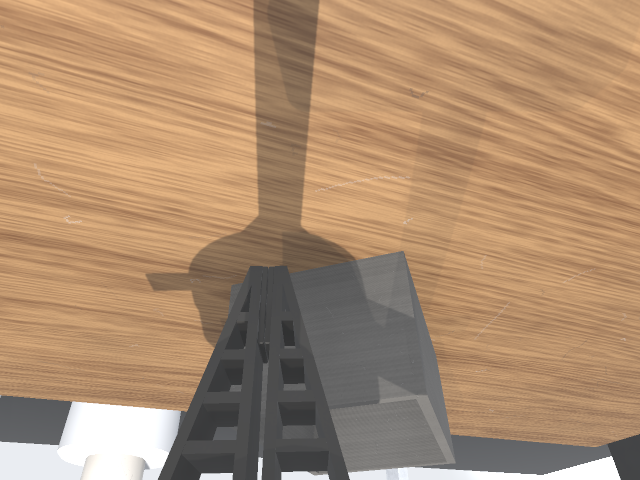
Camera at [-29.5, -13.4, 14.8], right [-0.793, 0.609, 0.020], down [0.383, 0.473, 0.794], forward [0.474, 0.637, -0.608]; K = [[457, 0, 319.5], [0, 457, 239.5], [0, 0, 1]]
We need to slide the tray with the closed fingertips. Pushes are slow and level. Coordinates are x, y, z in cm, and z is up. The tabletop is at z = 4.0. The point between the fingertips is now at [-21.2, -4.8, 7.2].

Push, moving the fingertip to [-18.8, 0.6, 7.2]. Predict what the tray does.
It slides along with almost no turn.

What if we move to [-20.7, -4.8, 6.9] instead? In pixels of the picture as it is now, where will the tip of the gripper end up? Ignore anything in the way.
[260, 276]

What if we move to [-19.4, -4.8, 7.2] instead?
[231, 296]

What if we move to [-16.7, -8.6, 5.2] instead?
[92, 226]

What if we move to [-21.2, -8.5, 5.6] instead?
[183, 173]

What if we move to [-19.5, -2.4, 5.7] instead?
[283, 287]

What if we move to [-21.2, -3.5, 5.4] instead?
[296, 250]

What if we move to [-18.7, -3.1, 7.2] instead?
[250, 320]

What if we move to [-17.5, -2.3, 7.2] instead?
[243, 337]
